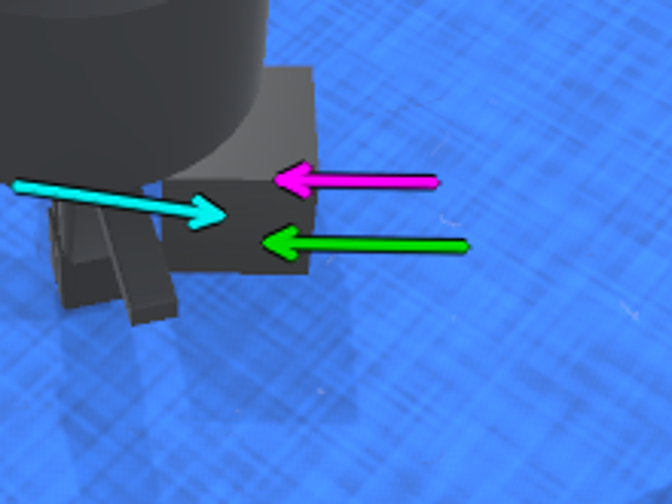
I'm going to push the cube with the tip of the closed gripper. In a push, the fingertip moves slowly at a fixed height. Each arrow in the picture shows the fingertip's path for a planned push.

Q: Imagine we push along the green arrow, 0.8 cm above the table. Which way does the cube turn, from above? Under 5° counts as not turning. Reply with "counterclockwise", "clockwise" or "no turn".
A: clockwise
